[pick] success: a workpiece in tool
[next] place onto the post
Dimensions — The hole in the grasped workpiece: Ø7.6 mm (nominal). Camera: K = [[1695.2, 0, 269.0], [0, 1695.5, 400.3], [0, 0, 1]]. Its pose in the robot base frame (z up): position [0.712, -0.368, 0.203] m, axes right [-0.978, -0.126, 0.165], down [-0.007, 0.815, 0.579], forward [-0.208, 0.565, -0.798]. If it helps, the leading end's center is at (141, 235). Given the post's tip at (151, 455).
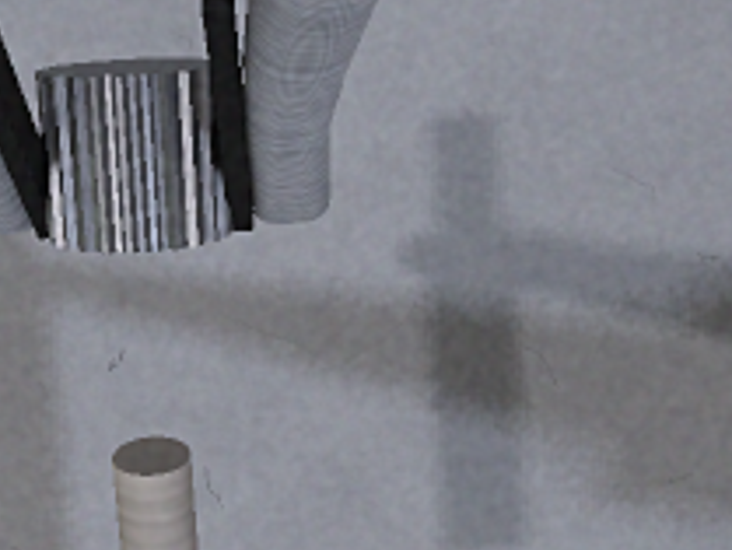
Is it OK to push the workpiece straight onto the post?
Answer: No. Swing the workpiece's tail end 11.2° towards the camera, pivoting on its leading end. Shift the workpiece 0.8 mm left and 2.7 mm away from the camera. Then slide it straight on.
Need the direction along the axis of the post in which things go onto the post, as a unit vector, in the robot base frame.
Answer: [-0.15, 0.98, 0.15]
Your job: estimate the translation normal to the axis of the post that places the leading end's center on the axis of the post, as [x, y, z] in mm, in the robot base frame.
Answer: [0.5, 0.5, -2.7]
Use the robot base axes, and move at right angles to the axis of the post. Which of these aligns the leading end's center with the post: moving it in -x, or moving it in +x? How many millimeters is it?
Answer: +x, 0.5 mm
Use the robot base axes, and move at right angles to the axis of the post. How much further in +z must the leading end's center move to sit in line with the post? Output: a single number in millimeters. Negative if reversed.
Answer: -2.7
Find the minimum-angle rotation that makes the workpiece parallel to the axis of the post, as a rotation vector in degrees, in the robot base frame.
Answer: [-11, -2, 2]
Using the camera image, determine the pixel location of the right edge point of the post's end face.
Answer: (190, 452)
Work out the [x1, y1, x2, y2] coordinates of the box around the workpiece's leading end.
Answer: [56, 219, 225, 252]
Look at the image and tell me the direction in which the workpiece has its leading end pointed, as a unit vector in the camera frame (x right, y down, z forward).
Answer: [0.04, 0.96, 0.28]
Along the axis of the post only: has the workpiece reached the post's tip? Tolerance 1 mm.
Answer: No
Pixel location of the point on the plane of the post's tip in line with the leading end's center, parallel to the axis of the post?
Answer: (161, 469)
